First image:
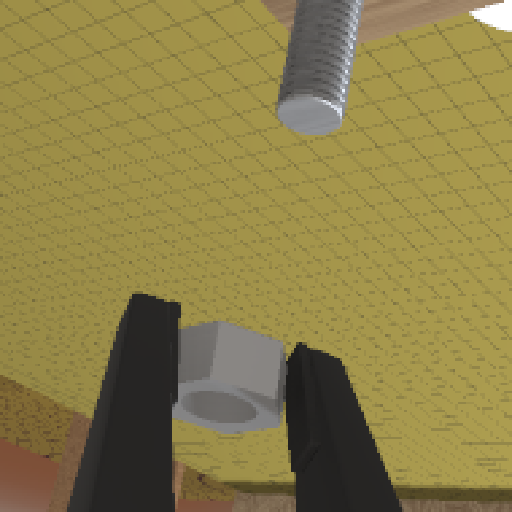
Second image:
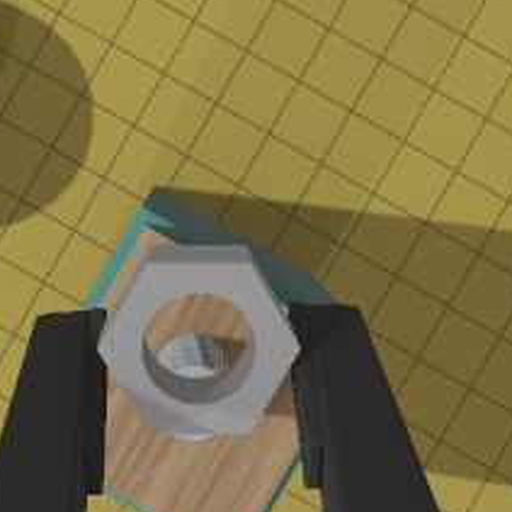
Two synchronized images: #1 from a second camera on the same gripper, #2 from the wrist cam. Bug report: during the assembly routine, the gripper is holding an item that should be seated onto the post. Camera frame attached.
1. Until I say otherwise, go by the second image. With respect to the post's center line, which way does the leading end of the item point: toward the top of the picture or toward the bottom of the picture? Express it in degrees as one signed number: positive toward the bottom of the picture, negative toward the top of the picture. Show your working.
Leading end at (197, 325)
10 mm back along its center line: (198, 348)
If it were straight, that would be at (198, 338)
The difference has a component of 10.6 px toward the bottom of the picture
At about 9.14 px/mm, that's 10.6 / 9.14 = 1.2 mm
Its tail end leans asin(1.2 / 10) = 7° that way, so its leading end points toward the top of the picture
Answer: -7
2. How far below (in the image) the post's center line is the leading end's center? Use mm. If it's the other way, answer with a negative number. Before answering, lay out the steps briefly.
Leading end at (197, 325), post at (193, 403)
Gap along the axis ≈ 38.3 mm
Pushed straight on, it lands at (194, 289)
Its miss has a component of 114.5 px toward the top of the picture
Scale that way ≈ 6.93 px/mm
Offset = 114.5 / 6.93 = 16.5 mm
Answer: -16.5
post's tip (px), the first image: (308, 117)
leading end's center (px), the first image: (228, 350)
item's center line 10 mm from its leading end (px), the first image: (218, 406)
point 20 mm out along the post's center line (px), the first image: (289, 220)
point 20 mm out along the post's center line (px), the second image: (194, 433)
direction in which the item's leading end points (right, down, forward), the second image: [0.00, -0.13, 0.99]
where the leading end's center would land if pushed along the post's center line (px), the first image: (267, 157)
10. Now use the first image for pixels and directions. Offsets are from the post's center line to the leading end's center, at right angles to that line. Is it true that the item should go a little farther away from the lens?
No
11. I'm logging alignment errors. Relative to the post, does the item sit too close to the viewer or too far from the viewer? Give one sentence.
It sits too far from the viewer.
